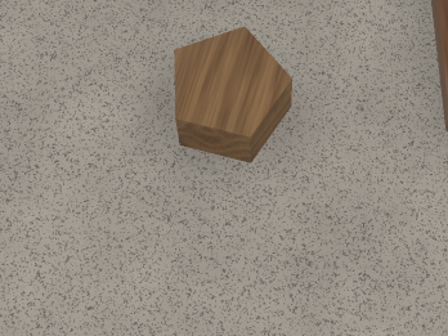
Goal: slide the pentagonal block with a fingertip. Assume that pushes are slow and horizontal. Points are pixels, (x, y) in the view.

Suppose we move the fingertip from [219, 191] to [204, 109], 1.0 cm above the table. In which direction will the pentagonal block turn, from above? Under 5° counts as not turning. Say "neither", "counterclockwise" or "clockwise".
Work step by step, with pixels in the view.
In the view, it goes mostly up.
The center of mass is at [228, 95]. Projected to the push's height, it's at [228, 101].
The push's line passes left of the center of mass.
Pushing up, left of the center of mass, turns it clockwise.
Answer: clockwise
